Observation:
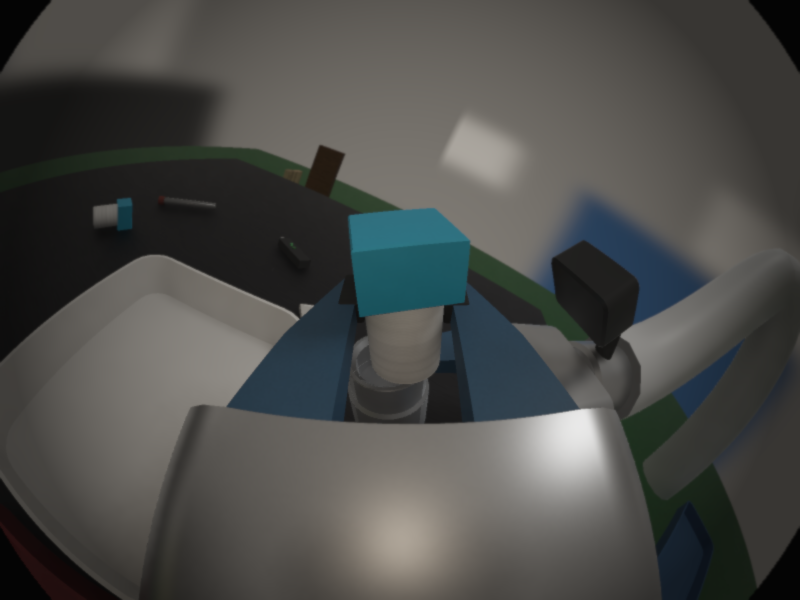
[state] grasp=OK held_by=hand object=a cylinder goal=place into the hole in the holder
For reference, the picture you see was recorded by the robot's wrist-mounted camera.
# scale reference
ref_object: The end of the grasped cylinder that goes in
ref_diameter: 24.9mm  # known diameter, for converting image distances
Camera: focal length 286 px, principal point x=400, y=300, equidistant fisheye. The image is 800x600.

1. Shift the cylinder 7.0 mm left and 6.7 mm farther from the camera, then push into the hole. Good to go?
Yes. It's already straight, so go ahead.
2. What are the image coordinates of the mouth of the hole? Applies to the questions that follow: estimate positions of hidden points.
x=386, y=358
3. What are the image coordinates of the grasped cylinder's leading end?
x=405, y=357
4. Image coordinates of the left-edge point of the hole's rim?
x=355, y=358
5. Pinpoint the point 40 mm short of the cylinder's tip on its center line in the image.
x=402, y=257
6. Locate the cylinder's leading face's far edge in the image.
x=404, y=335
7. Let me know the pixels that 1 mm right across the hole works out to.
2.5
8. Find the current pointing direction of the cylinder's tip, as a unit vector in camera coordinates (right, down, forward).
[0.03, 0.83, 0.56]
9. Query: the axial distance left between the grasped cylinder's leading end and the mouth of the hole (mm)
7.3 mm
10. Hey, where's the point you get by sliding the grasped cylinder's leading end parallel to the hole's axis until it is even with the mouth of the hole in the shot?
x=405, y=370
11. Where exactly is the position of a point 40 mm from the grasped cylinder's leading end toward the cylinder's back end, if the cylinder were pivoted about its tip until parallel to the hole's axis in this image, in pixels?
x=406, y=258
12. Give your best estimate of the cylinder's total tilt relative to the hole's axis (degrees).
2°
